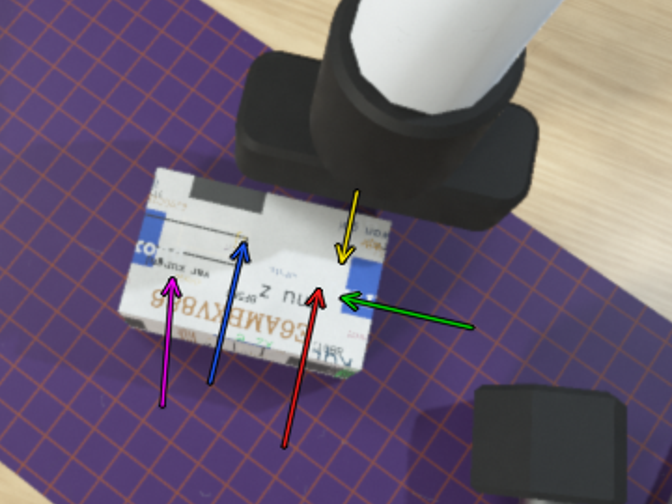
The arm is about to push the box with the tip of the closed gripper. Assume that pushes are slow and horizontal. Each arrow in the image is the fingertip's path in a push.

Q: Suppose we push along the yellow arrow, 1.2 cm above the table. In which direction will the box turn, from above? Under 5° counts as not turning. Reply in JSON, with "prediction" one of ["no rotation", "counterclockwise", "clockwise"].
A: {"prediction": "clockwise"}
